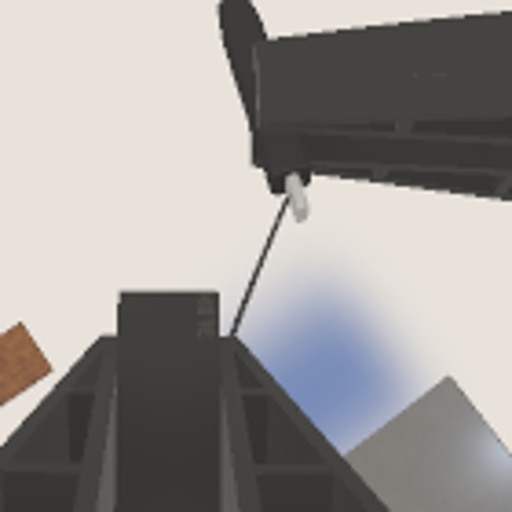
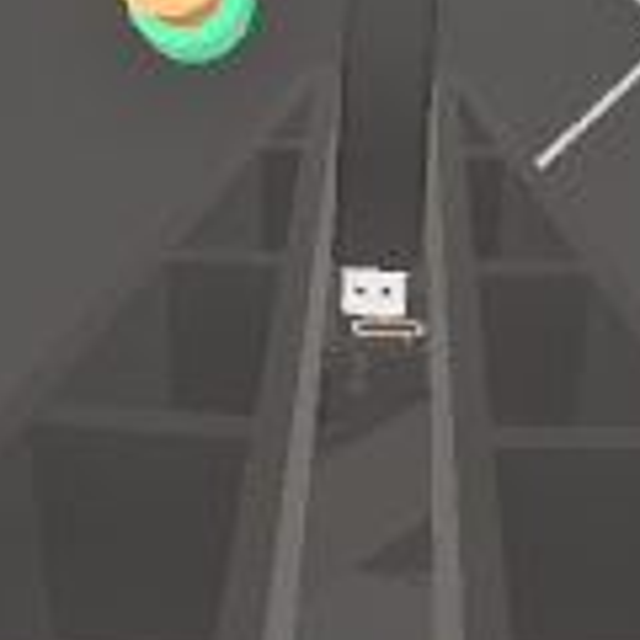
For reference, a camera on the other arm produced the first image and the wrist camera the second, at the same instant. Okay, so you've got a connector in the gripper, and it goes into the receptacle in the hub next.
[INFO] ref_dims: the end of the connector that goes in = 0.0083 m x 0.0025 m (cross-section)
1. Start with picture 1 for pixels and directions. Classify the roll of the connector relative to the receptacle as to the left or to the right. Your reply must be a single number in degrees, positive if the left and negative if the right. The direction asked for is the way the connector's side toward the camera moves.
5
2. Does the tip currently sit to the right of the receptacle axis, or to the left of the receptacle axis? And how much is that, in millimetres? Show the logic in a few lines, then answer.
Tip at [302, 215], receptacle at [181, 303]
Gap along the axis ≈ 16.6 mm
Pushed straight in, it lands at [306, 300]
Its miss has a component of 124.8 px to the right
Scale that way ≈ 5.51 px/mm
Offset = 124.8 / 5.51 = 22.6 mm
Final answer: right, 22.6 mm
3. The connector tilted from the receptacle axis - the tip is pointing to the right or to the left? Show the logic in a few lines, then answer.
Tip at [302, 215]
30 mm back along its center line: [257, 79]
If it were straight, that would be at [295, 73]
The difference has a component of 38.0 px to the left
At about 5.03 px/mm, that's 38.0 / 5.03 = 7.6 mm
Its tail end leans asin(7.6 / 30) = 15° that way, so its tip points to the right
Final answer: right
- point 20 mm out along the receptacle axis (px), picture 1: [181, 201]
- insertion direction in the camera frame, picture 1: [0.00, 0.95, -0.33]
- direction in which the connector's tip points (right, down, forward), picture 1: [0.25, 0.91, -0.34]
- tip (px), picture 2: [372, 313]
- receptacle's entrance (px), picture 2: [388, 327]
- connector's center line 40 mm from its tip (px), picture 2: [391, 14]
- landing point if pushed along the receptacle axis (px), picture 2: [369, 412]
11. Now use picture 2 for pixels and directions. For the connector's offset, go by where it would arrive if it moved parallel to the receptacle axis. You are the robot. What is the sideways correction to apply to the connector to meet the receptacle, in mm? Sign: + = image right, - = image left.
+2.3 mm
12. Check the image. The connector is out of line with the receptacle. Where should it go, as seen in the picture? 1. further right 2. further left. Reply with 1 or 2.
1
